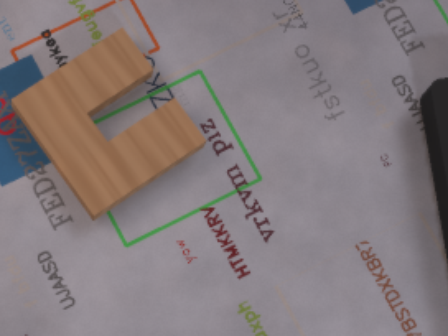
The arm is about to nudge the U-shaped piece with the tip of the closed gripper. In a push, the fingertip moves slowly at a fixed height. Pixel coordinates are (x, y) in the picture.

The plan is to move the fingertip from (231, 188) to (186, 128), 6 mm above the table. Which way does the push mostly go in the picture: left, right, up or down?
up

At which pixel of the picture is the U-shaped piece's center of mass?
(104, 125)

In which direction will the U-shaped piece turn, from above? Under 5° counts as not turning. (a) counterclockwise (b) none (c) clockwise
a
